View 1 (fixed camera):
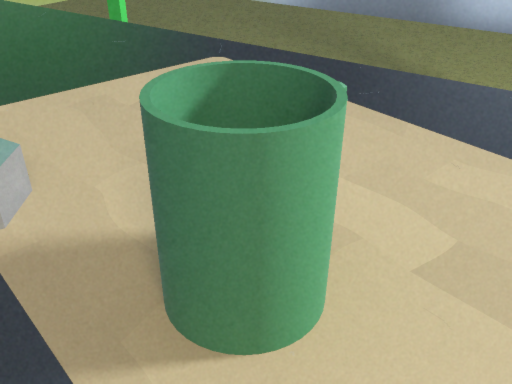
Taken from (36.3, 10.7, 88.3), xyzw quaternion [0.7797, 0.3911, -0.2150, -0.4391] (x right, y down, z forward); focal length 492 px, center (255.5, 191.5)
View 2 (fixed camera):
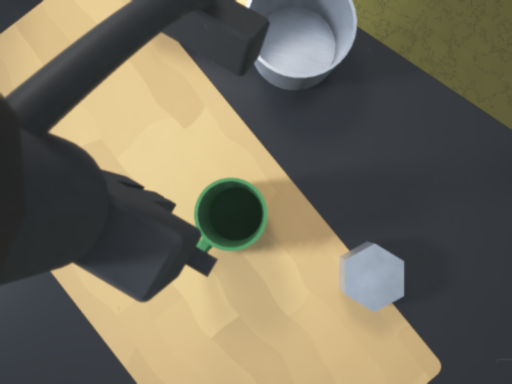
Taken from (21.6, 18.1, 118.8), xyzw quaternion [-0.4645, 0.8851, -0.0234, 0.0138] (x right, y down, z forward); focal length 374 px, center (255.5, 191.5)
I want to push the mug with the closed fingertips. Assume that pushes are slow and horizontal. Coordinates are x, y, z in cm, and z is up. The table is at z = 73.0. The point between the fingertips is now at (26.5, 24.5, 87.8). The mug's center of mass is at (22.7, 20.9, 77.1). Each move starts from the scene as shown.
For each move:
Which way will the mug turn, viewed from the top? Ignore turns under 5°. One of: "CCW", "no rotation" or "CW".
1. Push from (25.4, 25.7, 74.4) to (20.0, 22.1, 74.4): CCW
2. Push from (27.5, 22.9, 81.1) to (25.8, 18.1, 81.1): CW
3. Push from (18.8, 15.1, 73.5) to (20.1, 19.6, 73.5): CW
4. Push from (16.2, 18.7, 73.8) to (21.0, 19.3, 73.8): CCW
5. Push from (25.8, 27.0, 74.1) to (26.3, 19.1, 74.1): CW
